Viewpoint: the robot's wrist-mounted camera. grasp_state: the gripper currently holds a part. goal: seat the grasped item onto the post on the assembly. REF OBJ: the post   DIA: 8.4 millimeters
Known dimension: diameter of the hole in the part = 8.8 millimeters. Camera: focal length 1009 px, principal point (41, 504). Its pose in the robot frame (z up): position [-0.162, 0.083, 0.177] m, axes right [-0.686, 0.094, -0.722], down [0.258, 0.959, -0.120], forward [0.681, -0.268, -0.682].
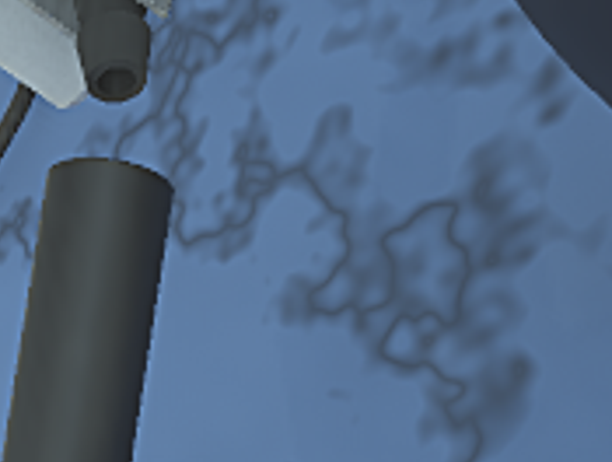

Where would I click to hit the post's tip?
(116, 81)

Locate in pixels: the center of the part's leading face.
(110, 181)

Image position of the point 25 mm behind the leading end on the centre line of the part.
(72, 420)

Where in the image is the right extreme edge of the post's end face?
(146, 78)

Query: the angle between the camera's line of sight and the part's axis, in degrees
71°

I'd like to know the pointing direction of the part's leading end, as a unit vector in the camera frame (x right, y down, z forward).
[0.16, -0.99, 0.02]

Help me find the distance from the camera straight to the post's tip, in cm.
11.9 cm

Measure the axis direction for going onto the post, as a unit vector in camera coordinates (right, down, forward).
[-0.03, -0.94, 0.33]

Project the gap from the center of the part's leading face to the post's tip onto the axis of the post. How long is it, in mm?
13.4 mm

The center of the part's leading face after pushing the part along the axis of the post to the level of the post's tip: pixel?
(104, 76)

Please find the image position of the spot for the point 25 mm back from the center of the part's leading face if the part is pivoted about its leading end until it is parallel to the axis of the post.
(124, 402)

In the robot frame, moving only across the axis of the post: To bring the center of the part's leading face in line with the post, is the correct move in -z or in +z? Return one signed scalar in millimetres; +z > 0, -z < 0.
-1.5

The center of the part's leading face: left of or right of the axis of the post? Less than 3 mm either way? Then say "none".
none

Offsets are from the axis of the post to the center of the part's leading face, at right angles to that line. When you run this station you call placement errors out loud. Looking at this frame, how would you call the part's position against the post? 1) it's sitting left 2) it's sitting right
1

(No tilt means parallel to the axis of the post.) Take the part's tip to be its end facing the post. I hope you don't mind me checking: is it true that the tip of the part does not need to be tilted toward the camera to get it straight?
Yes

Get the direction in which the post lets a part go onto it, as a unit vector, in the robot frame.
[0.00, -1.00, -0.09]

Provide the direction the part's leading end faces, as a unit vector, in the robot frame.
[-0.35, -0.94, -0.01]

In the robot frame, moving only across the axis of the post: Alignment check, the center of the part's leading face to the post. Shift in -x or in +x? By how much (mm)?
-x, 0.3 mm

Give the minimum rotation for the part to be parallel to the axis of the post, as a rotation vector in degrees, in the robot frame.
[5, -2, 20]

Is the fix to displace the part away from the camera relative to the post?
Yes

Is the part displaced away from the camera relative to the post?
No

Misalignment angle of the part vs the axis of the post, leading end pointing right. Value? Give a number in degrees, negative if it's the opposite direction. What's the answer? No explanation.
12

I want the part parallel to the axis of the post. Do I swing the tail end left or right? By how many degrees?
right, 12°
